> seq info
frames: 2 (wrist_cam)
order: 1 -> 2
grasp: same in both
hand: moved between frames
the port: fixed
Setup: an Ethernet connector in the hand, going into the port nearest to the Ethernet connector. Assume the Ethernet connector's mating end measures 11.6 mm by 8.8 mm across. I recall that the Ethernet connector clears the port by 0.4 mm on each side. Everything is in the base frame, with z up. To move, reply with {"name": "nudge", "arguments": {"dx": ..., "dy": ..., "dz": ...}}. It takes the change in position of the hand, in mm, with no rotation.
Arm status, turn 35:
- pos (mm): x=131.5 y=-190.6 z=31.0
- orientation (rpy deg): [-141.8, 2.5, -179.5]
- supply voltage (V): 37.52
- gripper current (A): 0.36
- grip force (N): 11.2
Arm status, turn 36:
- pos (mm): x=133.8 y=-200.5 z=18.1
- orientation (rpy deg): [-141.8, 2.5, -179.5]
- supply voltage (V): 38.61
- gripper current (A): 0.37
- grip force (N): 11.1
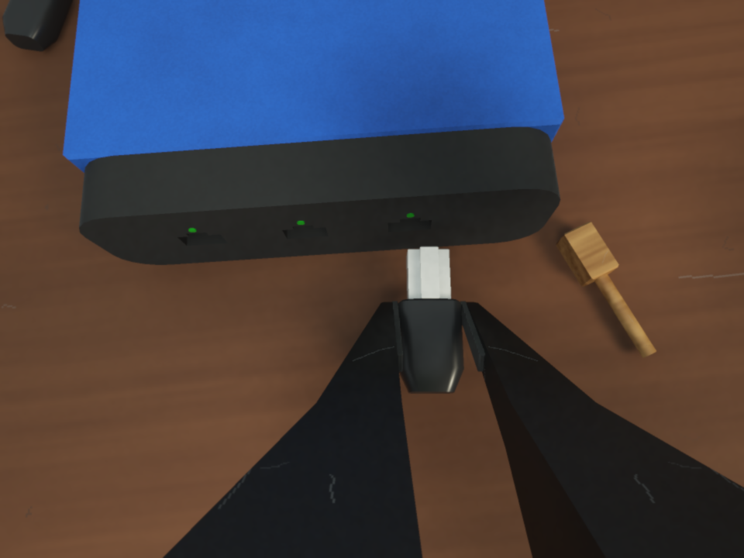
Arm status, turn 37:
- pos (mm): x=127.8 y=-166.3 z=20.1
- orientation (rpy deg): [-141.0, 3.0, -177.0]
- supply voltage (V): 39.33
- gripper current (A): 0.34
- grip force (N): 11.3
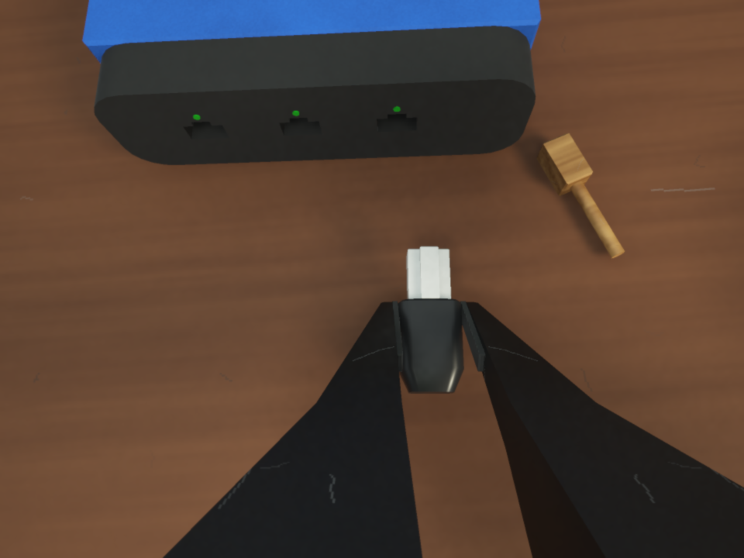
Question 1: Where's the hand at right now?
x=127.8 y=-166.3 z=20.1

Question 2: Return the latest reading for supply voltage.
39.33 V

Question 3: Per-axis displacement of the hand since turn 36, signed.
x=-6.0 y=34.2 z=2.0
